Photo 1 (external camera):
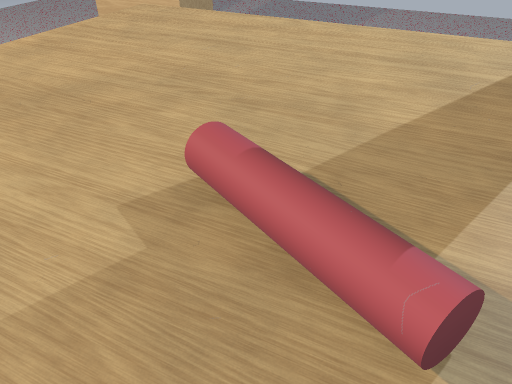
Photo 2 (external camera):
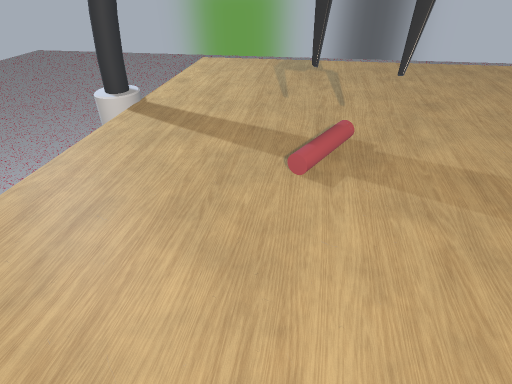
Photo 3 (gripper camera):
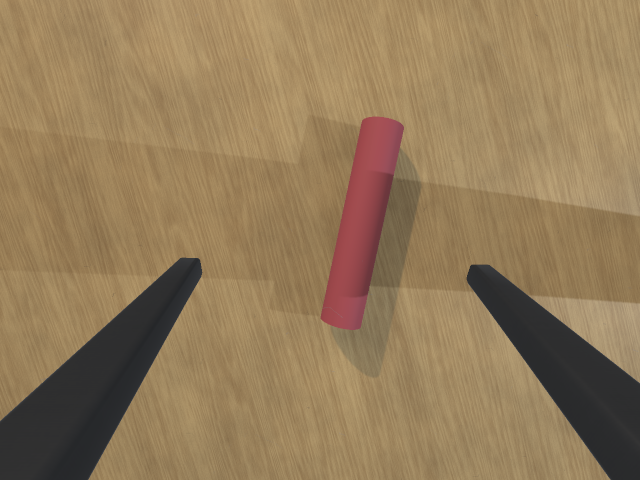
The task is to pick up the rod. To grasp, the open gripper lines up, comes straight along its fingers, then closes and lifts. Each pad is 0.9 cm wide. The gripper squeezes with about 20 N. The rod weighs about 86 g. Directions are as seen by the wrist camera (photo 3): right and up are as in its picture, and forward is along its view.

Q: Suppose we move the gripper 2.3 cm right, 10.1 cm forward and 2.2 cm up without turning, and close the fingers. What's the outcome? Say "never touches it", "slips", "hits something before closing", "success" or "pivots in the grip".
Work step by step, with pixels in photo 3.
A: Open fingertips: (290, 222) and (431, 226)
Their height above the table: 1.4 cm
Way in: clear.
The fingers overlap it by 2.0 cm from their tips.
Width at the pads: 3.0 cm
Once gripped, the pads press on it about 10° from head-on.
Weight: about 86 g
Center of mass: (361, 225)
The pads can hold that.
Answer: success
